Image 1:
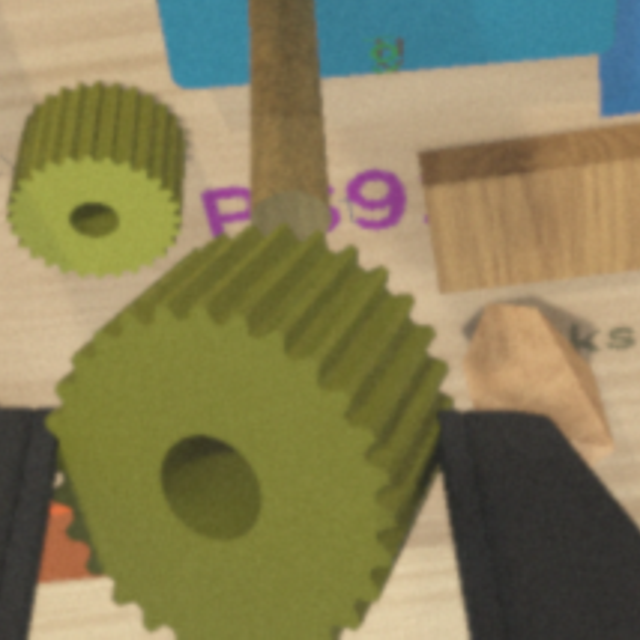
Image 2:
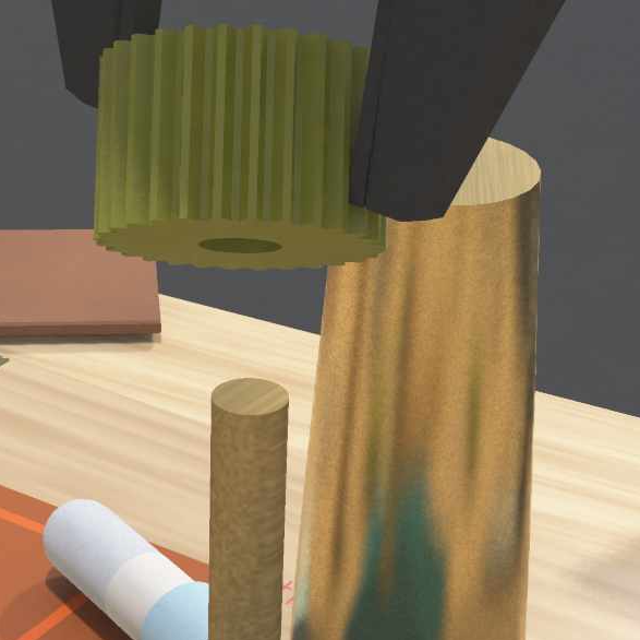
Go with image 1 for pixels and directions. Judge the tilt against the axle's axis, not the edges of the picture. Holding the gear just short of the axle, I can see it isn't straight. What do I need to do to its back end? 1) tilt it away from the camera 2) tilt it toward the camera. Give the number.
1
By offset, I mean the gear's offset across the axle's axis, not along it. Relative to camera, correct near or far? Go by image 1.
Near
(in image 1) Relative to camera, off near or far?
Far
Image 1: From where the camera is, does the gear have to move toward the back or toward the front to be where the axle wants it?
front
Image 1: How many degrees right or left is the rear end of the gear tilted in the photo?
21° left.
